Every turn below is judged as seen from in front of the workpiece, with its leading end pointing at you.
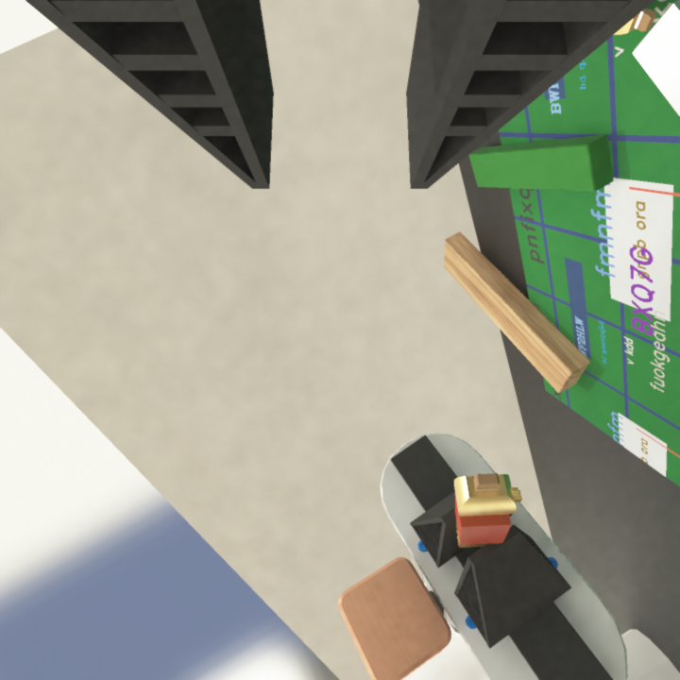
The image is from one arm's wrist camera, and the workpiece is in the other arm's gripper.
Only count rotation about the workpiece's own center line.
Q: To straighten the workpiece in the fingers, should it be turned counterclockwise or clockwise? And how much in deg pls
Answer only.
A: 29° counterclockwise
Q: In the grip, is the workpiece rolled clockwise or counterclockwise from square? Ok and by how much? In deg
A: 29° clockwise
